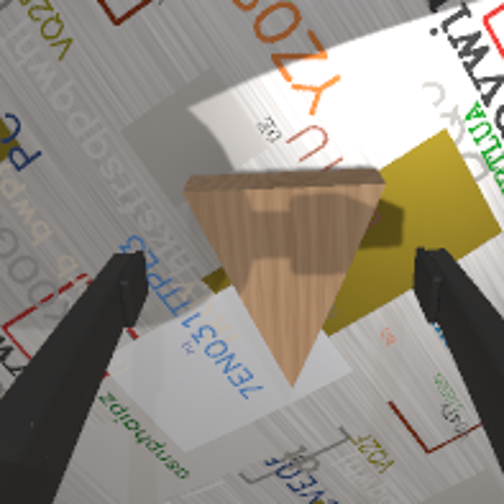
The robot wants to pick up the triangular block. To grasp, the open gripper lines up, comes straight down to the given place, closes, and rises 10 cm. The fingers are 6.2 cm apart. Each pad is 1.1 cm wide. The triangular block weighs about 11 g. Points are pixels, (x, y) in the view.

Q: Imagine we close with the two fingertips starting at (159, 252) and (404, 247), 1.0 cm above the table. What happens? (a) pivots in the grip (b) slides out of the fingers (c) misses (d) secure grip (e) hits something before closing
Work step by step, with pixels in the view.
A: Way in: clear.
The fingers overlap it by 0.3 cm from their tips.
Width at the pads: 3.7 cm
Once gripped, the pads press on it about 20° from head-on.
Weight: about 11 g
Center of mass: (286, 252), 0.2 cm horizontally from the middle of where it's gripped
The pads can hold that.
Answer: d
